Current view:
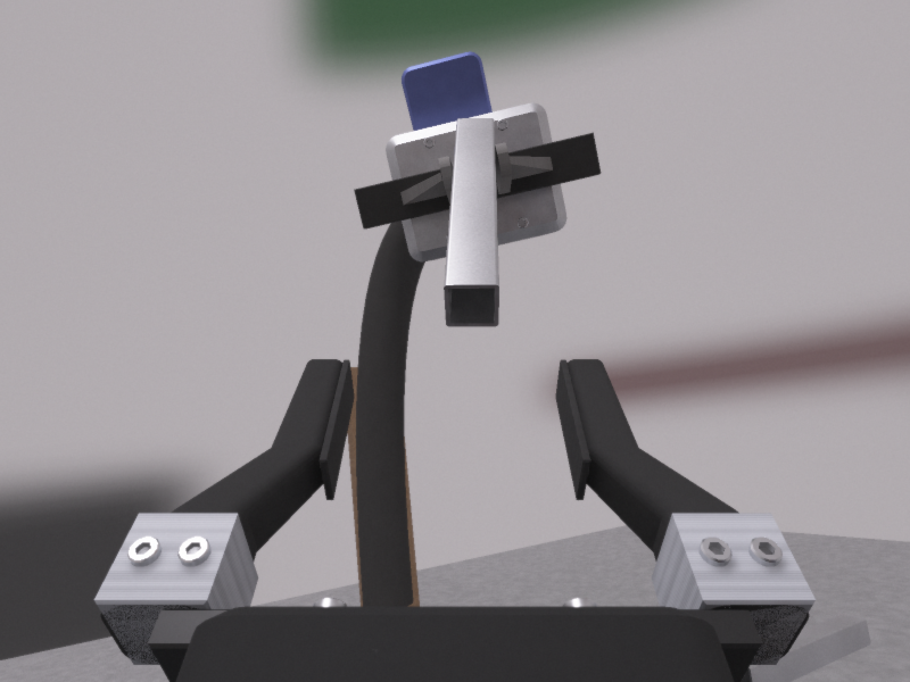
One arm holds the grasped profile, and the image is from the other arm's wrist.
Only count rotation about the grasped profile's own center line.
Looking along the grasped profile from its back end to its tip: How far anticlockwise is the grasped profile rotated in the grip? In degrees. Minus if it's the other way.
10

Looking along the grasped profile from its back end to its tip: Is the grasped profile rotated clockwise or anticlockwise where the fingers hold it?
anticlockwise

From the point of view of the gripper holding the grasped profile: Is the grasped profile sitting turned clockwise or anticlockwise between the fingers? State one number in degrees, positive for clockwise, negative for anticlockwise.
-10

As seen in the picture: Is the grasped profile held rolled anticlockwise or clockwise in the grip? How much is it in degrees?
clockwise, 10°
